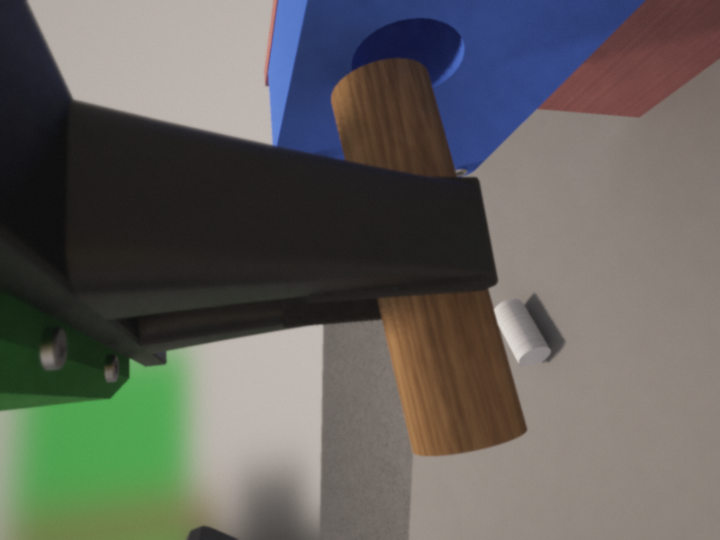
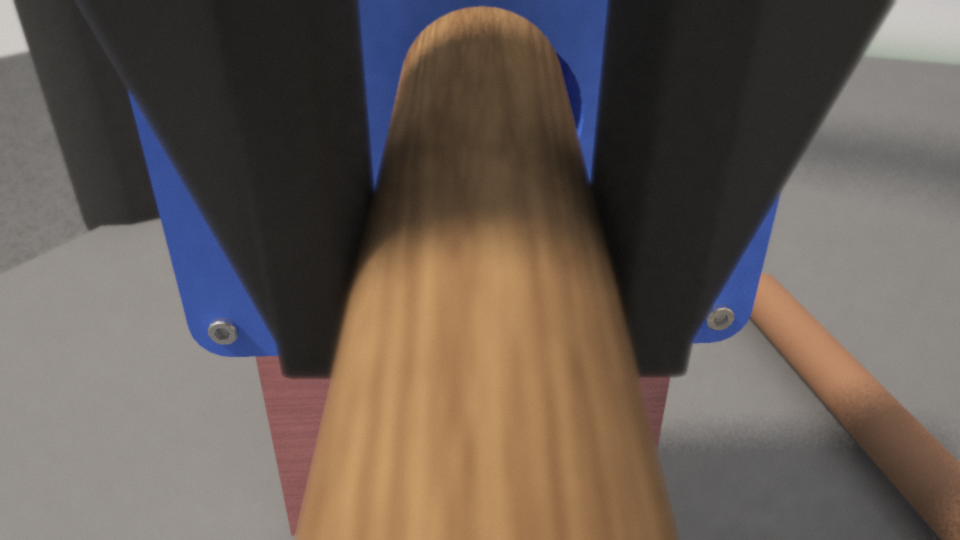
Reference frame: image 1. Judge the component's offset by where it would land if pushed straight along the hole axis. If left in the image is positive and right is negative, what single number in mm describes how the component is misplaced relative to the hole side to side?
+6 mm
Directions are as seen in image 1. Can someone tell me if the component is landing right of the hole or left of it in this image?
It's landing left of it.
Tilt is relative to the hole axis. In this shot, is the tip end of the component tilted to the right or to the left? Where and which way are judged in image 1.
It's tilted to the left.
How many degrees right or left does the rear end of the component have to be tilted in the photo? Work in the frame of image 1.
6° left.
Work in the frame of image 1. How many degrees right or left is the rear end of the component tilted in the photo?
6° right.
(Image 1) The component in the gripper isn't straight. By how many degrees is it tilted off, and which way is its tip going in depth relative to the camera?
6°, tip toward the camera
